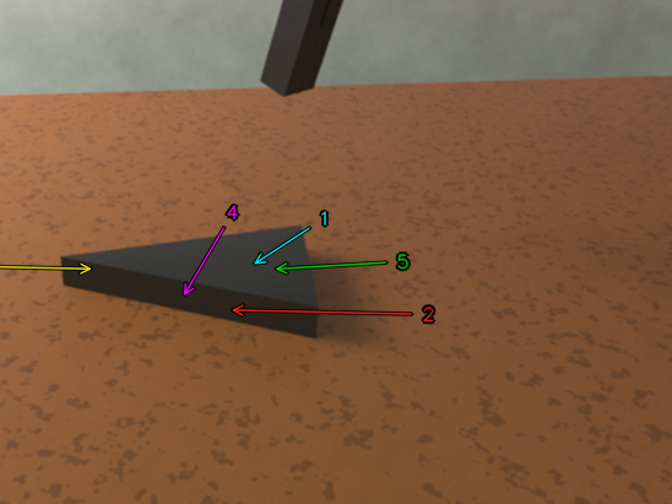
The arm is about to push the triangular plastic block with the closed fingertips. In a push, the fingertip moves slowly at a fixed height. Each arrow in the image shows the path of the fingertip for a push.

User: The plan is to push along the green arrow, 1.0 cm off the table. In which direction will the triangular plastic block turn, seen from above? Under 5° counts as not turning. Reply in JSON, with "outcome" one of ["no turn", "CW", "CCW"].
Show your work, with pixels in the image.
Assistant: The push goes from [385, 262] to [276, 268].
In the image, it goes mostly left.
The center of mass is at [225, 274].
The push's line passes through the center of mass.
Pushing left, through the center of mass, slides it with almost no turn.
Answer: {"outcome": "no turn"}
